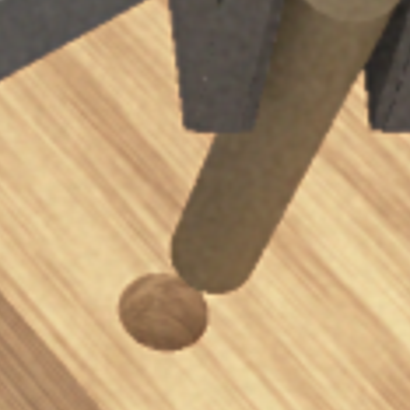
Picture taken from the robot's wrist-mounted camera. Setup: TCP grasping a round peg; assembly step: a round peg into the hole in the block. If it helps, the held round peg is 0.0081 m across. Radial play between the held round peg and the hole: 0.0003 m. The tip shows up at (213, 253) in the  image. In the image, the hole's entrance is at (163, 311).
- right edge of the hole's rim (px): (208, 324)
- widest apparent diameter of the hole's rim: 92 px
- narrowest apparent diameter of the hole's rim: 77 px
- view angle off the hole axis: 33 deg
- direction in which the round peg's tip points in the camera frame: [-0.07, 0.43, 0.90]
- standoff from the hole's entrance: 8.9 mm
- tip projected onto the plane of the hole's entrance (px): (198, 304)
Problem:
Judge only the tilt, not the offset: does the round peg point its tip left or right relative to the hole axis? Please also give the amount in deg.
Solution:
left, 4 deg
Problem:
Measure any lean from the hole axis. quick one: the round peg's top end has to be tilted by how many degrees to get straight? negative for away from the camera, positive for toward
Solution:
-11°
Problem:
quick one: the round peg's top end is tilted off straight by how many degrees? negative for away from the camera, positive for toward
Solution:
+11°
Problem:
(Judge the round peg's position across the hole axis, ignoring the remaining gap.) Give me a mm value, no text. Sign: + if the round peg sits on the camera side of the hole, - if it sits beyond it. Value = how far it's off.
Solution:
-1.9
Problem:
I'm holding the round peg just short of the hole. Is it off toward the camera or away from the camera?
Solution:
It's off away from the camera.
